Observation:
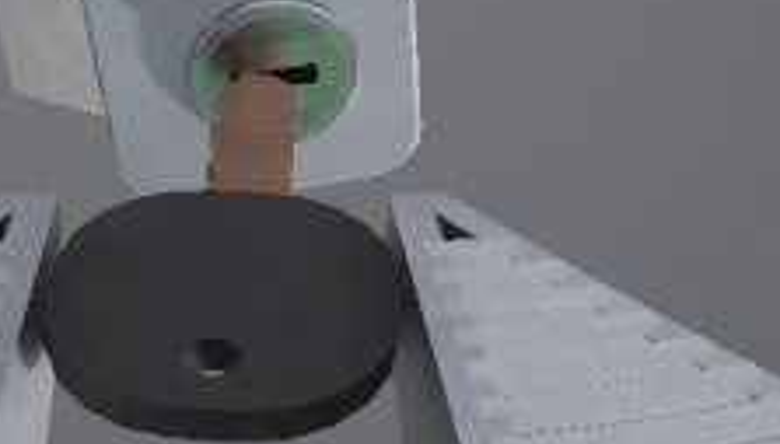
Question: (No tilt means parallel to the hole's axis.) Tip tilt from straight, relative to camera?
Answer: 4.8° away from the camera.
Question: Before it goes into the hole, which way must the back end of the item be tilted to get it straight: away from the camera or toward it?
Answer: The back end must be tilted 4.8° away from the camera.
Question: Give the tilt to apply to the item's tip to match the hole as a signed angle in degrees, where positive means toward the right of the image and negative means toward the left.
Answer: -9.3°
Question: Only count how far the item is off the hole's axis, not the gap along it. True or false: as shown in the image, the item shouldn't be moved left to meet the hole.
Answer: True
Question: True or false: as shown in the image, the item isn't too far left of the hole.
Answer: False
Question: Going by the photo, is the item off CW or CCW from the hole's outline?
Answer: It's off 7.4° CW.
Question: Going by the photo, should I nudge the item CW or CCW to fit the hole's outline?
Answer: Nudge it 7.4° CCW.
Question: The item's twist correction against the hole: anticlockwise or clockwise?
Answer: The twist correction is anticlockwise.
